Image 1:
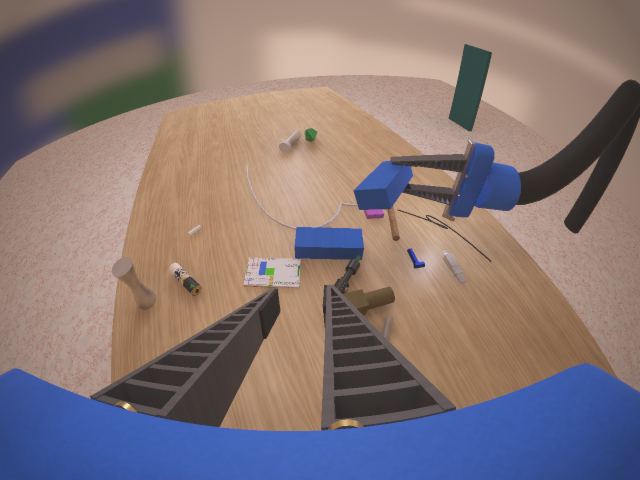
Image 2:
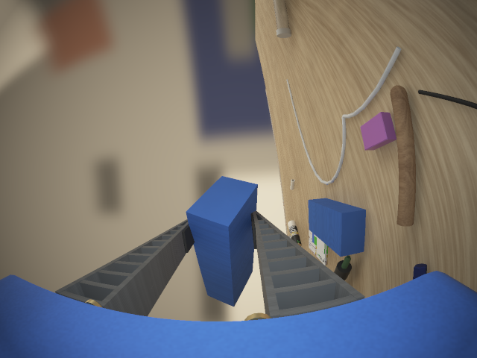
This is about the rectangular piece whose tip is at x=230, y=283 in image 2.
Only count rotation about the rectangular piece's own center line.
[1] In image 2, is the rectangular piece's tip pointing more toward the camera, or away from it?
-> Away

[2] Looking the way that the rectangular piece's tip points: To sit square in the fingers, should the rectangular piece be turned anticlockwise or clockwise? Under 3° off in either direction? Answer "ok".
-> Anticlockwise
